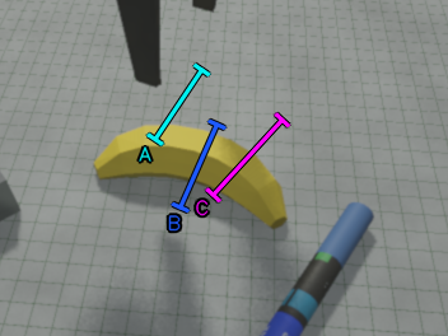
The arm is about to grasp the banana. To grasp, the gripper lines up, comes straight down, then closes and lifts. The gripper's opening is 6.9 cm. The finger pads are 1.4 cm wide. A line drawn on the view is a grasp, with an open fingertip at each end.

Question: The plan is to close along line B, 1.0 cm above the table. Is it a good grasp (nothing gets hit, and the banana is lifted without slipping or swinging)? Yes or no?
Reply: Yes
